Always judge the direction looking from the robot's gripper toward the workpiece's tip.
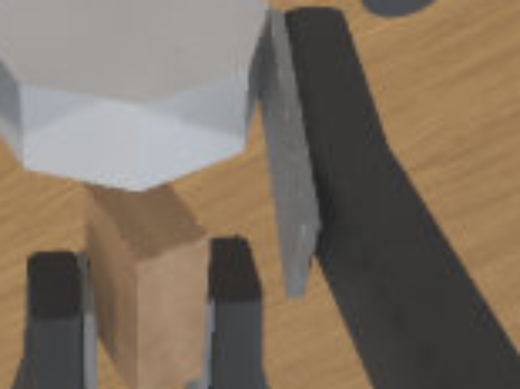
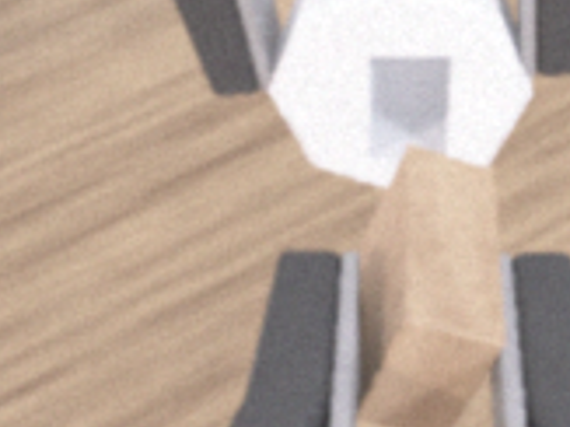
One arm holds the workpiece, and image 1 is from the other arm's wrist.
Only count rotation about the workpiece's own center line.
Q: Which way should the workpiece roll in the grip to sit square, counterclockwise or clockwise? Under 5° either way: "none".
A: Counterclockwise

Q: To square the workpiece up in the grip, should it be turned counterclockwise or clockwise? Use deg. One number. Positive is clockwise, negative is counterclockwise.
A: -20
